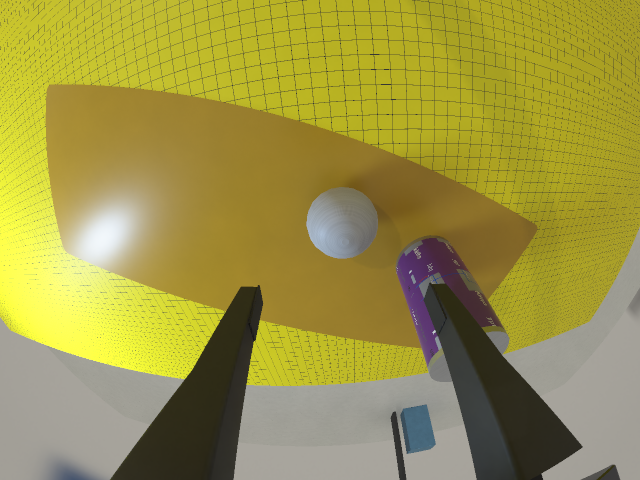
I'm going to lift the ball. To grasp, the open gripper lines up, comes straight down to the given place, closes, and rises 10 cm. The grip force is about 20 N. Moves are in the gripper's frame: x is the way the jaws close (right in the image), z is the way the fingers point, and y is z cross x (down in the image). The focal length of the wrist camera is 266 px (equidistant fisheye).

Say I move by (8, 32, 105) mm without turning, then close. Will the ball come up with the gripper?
Yes.

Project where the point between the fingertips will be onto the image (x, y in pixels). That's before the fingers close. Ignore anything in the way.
(342, 227)

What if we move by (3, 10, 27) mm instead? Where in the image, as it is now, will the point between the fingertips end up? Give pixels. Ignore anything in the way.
(347, 269)

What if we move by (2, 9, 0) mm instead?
(350, 310)
